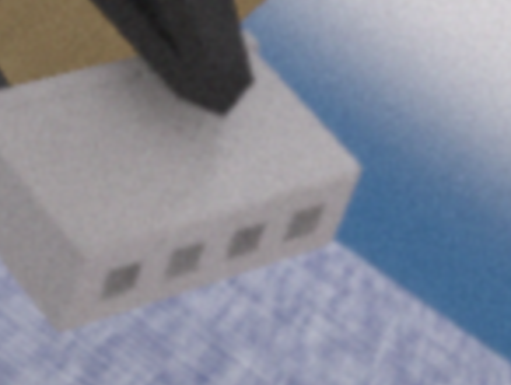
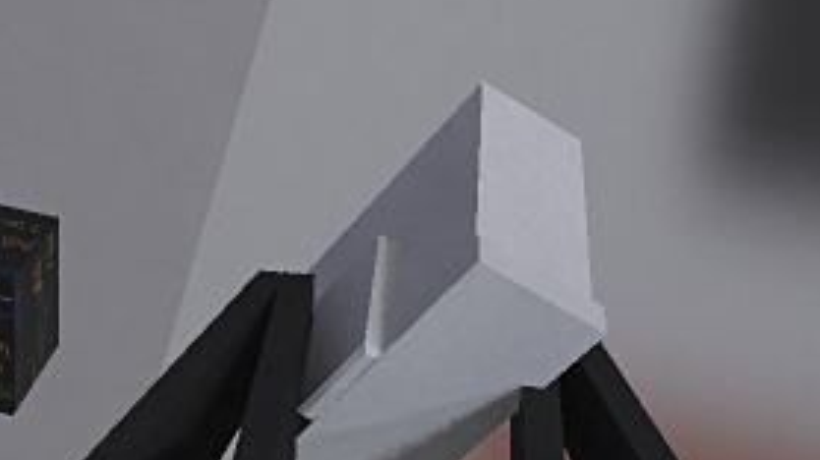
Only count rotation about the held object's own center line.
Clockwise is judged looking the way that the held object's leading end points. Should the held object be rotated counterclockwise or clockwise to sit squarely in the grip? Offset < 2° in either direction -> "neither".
Counterclockwise
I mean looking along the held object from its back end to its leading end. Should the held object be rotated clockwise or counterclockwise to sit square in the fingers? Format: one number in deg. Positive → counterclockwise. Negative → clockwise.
32
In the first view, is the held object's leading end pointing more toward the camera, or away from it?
Toward
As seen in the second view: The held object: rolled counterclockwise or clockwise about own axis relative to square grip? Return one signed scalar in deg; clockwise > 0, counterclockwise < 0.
32
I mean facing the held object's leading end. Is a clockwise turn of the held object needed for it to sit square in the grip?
Yes
